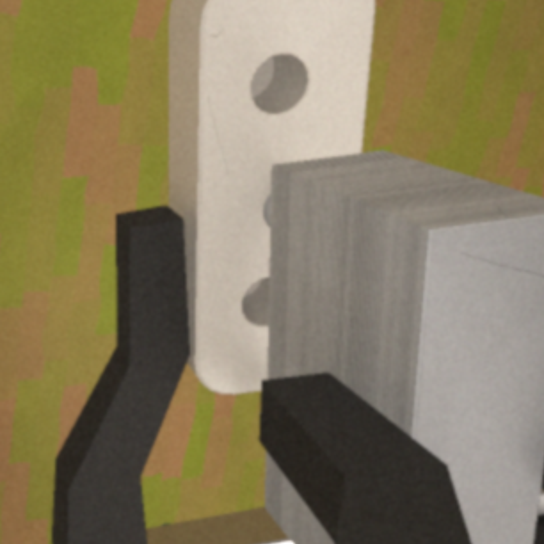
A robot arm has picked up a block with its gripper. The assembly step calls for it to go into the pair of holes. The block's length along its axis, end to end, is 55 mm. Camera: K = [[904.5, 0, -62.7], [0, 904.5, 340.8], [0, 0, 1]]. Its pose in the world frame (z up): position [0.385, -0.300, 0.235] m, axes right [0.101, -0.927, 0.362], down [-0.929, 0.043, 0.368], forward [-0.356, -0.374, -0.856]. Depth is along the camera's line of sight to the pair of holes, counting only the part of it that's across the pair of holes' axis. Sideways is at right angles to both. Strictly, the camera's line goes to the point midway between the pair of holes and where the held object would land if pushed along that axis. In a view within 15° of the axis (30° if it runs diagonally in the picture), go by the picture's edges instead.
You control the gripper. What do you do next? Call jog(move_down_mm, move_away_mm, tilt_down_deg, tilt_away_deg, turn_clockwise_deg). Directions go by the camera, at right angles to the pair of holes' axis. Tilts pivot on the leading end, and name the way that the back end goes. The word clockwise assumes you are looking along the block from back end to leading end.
jog(-14.0, -14.0, 3, 3, 0)
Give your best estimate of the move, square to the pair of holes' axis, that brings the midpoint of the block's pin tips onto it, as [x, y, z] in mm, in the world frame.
[19.2, 5.1, -0.2]
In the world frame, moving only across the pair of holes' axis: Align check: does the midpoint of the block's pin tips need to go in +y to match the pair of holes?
yes
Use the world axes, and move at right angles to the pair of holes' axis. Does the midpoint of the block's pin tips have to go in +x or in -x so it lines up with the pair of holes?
+x
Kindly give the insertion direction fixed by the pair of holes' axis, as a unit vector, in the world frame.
[0.06, -0.27, -0.96]
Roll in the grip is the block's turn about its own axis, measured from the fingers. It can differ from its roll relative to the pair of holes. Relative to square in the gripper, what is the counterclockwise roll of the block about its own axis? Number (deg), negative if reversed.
1
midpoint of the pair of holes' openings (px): (274, 198)
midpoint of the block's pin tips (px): (283, 314)
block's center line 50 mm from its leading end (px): (455, 445)
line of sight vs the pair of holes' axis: 30°
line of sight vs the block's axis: 31°
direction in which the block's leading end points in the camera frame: [-0.07, -0.35, 0.93]
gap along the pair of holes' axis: 5 mm
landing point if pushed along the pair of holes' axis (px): (272, 304)
